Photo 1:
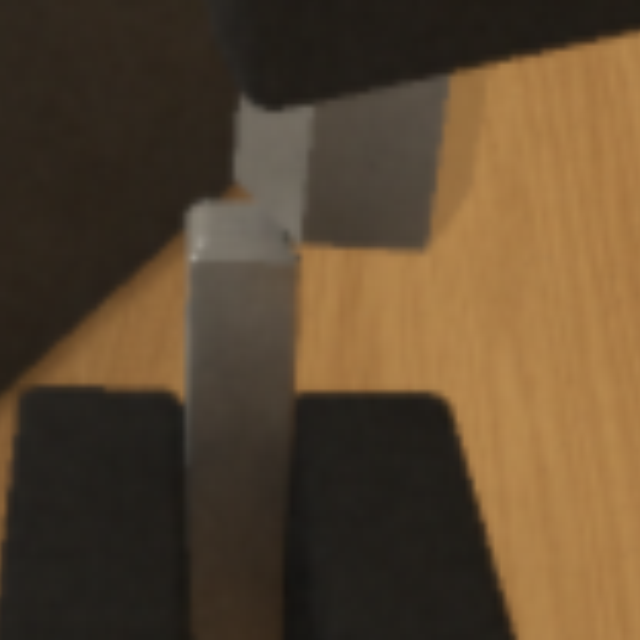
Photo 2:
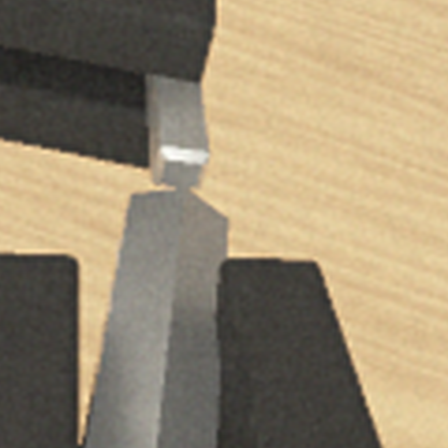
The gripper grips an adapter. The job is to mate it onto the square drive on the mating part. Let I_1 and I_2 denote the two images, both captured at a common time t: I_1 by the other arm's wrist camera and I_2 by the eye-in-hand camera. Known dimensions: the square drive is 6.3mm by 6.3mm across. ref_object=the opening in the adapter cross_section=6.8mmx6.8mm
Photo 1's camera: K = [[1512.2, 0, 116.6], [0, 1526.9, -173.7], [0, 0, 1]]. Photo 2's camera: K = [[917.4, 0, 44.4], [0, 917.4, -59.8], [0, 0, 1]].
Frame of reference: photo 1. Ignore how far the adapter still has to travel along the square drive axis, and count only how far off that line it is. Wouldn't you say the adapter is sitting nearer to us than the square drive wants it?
No
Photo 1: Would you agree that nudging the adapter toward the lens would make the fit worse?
No
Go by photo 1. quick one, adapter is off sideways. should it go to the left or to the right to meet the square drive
to the left
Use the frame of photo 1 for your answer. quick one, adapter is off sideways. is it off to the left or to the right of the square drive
to the right
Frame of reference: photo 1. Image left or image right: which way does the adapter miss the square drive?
Image right
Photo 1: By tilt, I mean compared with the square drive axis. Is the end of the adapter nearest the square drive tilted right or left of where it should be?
left
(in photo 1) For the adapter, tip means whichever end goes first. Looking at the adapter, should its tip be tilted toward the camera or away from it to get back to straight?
toward
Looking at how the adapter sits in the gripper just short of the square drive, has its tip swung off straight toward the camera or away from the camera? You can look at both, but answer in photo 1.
Its tip has swung 8° away from the camera.
